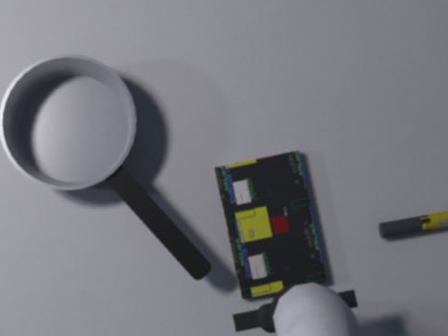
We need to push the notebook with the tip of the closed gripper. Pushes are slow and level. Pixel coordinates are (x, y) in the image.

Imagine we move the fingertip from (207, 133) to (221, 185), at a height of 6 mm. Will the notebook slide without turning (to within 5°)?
No.

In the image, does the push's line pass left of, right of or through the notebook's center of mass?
Left of it

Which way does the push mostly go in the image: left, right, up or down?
down
